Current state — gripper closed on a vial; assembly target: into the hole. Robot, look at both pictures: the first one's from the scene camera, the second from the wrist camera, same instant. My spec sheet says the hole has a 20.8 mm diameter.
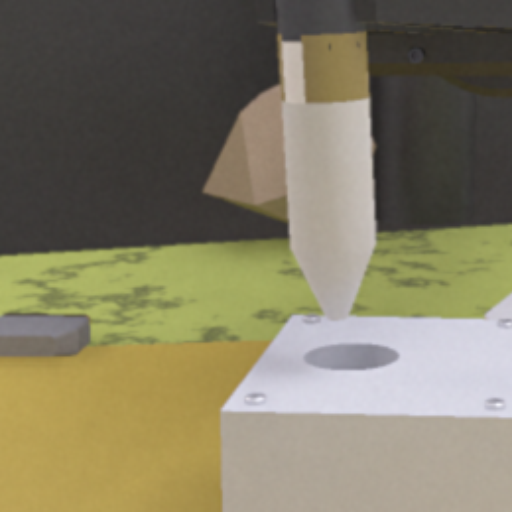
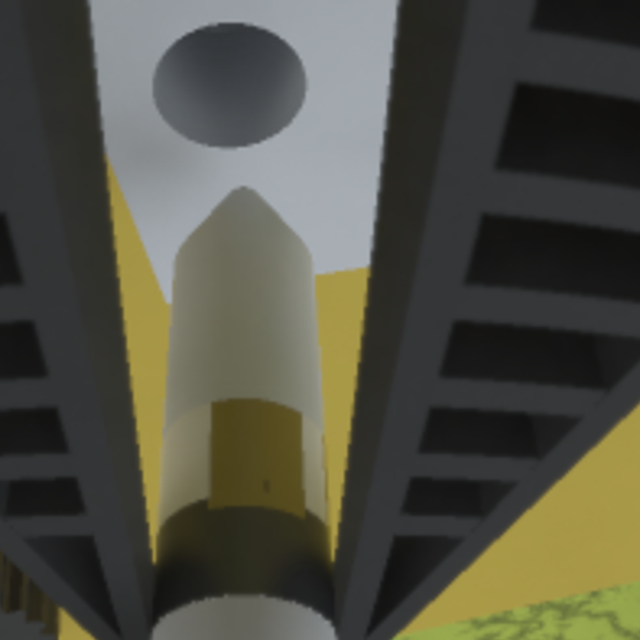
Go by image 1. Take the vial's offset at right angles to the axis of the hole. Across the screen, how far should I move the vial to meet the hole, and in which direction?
3.0 mm to the right
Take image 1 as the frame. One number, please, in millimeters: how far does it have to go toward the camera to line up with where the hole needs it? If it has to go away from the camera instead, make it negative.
-11.3 mm
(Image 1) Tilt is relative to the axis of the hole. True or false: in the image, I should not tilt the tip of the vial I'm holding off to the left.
False
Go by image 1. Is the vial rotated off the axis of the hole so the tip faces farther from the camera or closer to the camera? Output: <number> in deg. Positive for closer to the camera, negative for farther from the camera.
0
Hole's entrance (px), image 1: (351, 356)
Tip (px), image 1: (337, 317)
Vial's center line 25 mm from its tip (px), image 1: (331, 200)
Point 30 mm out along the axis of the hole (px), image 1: (351, 221)
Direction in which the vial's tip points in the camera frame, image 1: [0.02, 0.98, 0.18]
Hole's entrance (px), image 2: (229, 87)
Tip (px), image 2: (243, 199)
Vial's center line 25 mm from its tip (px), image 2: (243, 319)
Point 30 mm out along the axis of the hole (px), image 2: (238, 206)
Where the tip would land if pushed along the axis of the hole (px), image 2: (239, 154)
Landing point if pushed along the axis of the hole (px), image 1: (337, 372)
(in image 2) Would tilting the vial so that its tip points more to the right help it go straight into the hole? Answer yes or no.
no
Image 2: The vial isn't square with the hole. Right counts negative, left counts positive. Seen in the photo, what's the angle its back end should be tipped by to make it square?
-3°
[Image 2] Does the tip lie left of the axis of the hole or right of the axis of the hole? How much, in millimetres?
0.6 mm right
